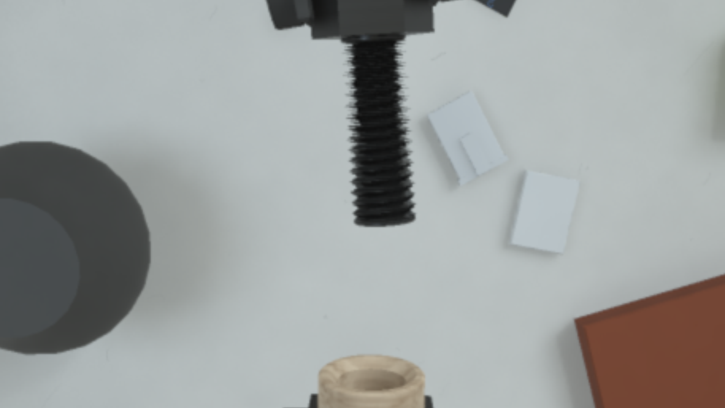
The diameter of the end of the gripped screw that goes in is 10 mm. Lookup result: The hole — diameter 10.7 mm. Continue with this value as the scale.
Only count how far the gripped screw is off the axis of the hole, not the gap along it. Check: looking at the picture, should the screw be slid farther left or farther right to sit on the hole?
Farther left

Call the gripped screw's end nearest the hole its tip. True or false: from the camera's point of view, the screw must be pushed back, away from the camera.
False

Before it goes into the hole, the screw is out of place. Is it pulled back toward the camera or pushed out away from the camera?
Pushed out

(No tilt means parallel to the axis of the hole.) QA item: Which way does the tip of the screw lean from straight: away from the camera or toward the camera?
The tip leans 3.8° toward the camera.

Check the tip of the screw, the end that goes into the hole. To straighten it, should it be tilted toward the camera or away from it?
Away from it

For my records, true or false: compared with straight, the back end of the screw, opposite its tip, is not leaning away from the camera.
False

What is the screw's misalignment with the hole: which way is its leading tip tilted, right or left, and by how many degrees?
Right, 4.9 degrees

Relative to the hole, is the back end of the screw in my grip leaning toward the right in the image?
No
